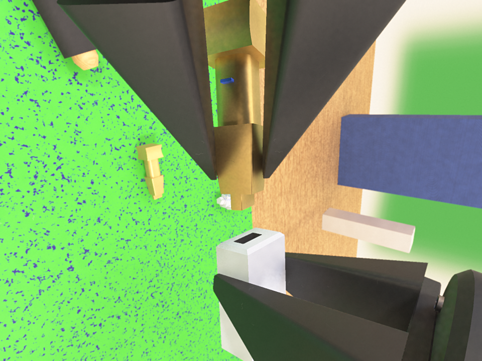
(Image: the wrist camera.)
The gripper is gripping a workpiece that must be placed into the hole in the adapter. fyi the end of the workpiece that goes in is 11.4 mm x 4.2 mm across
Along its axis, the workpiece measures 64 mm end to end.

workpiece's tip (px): (243, 207)
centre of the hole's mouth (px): (248, 237)
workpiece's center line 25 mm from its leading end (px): (240, 136)
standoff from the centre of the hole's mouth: 12.0 mm
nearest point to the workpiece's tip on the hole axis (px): (247, 206)
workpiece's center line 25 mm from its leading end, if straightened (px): (240, 136)
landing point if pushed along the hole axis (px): (244, 239)
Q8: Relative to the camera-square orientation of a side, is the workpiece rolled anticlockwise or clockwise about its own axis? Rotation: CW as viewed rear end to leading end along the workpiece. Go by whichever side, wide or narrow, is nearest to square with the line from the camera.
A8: clockwise
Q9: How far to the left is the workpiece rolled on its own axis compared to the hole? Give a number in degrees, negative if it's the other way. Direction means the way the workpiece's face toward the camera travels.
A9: -14
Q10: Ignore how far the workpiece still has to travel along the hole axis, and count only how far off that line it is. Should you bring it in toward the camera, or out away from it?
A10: Out away from it
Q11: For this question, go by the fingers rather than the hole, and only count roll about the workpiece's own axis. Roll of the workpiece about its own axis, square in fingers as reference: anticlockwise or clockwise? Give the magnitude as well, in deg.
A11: clockwise, 25°
